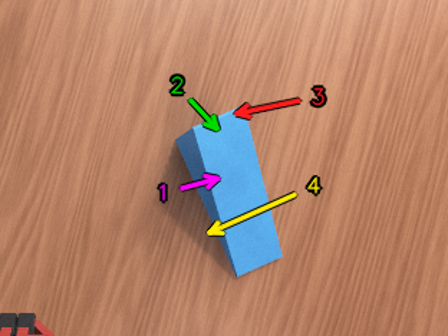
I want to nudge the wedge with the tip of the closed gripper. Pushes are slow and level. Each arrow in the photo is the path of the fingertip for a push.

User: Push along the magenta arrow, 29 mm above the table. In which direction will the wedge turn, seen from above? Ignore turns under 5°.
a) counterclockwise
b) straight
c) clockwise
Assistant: b

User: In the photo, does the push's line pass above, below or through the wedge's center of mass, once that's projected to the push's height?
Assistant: Through it

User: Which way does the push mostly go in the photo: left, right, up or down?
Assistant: right
